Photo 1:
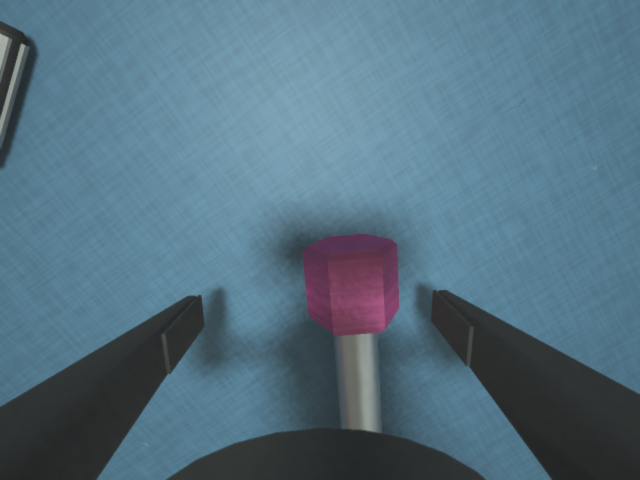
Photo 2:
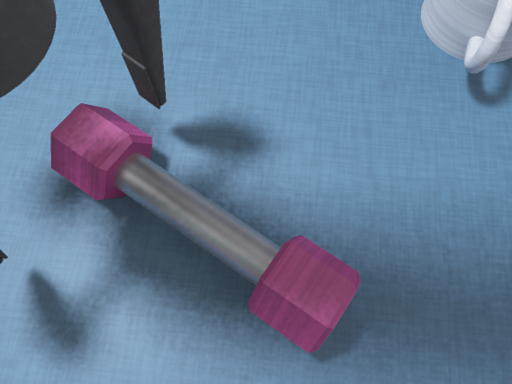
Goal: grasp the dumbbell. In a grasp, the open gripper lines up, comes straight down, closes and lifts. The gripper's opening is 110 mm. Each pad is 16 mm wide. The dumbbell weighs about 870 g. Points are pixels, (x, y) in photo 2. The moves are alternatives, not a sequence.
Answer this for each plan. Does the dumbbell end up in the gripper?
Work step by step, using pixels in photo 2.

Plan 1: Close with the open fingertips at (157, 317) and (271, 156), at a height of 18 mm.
Way in: clear.
The fingers overlap it by 15 mm from their tips.
Width at the pads: 24 mm
Once gripped, the pads press on it head-on.
Weight: about 870 g
Center of mass: (197, 217), 13 mm horizontally from the middle of where it's gripped
The pads can hold that.
Answer: Yes.

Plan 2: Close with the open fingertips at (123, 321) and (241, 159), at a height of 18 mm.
Way in: clear.
The fingers overlap it by 15 mm from their tips.
Width at the pads: 23 mm
Once gripped, the pads press on it head-on.
Weight: about 870 g
Center of mass: (197, 217), 1 mm horizontally from the middle of where it's gripped
The pads can hold that.
Answer: Yes.
